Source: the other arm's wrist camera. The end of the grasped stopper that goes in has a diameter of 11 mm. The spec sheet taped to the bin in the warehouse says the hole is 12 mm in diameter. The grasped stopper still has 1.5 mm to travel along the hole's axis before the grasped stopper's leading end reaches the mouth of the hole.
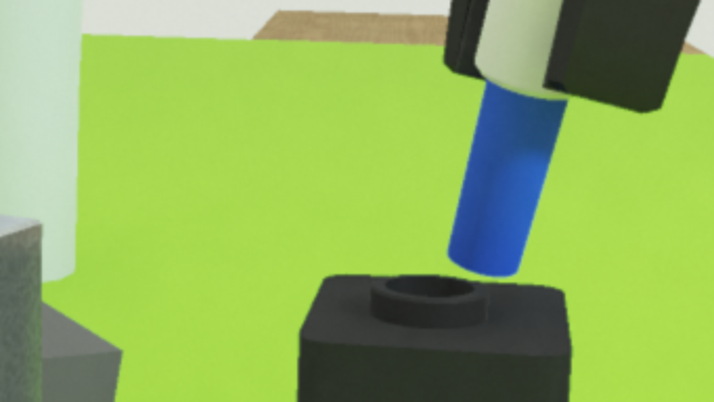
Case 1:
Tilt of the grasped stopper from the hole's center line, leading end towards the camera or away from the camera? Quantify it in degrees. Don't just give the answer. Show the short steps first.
If it were straight, the grasped stopper would be seen about 78° from end-on
It's seen about 67° from end-on
Its tail end leans 78 - 67 = 11° towards the camera, so its leading end points away from the camera
Answer: away, 11°

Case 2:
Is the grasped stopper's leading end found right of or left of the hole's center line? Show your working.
Leading end at (482, 260), hole at (429, 286)
Gap along the axis ≈ 1.5 mm
Pushed straight in, it lands at (482, 271)
Its miss has a component of 51.7 px right
Scale that way ≈ 7.41 px/mm
Offset = 51.7 / 7.41 = 7.0 mm
Answer: right

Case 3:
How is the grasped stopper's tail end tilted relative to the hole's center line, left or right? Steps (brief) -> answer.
Leading end at (482, 260)
30 mm back along its center line: (535, 58)
If it were straight, that would be at (493, 44)
The difference has a component of 41.9 px right
At about 7.55 px/mm, that's 41.9 / 7.55 = 5.5 mm
Its tail end leans asin(5.5 / 30) = 11° that way, so its leading end points left
Answer: right

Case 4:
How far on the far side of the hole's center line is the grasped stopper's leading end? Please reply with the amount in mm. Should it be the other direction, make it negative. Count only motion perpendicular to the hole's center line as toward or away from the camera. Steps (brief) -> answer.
Leading end at (482, 260), hole at (429, 286)
Gap along the axis ≈ 1.5 mm
Pushed straight in, it lands at (482, 271)
Its miss has a component of 18.2 px away from the camera
Scale that way ≈ 1.63 px/mm
Offset = 18.2 / 1.63 = 11.2 mm
Answer: 11.2
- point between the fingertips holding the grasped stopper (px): (547, 93)
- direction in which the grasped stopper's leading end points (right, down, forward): [-0.18, 0.91, 0.38]
